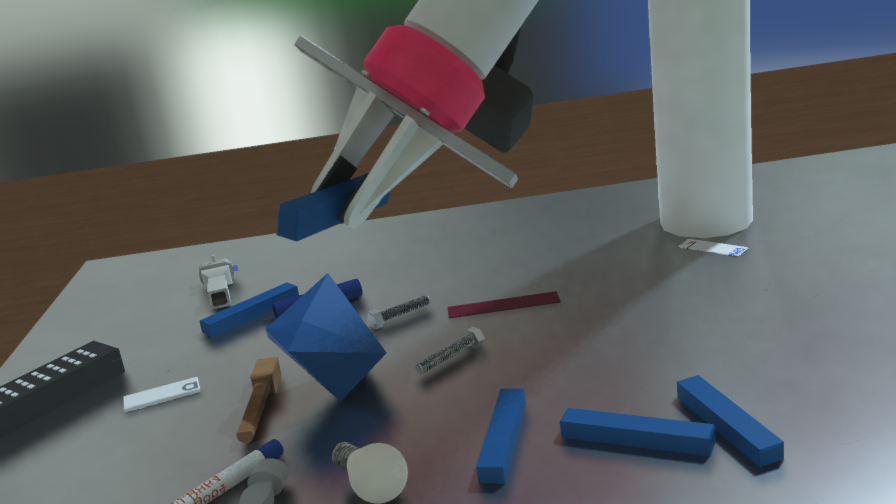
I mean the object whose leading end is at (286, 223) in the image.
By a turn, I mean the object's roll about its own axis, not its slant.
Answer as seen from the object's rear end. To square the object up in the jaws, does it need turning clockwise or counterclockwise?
counterclockwise
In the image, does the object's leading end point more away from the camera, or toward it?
toward
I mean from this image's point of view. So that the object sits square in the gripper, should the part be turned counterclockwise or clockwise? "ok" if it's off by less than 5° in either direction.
clockwise
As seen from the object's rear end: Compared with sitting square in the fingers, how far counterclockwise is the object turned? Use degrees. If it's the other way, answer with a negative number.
-18
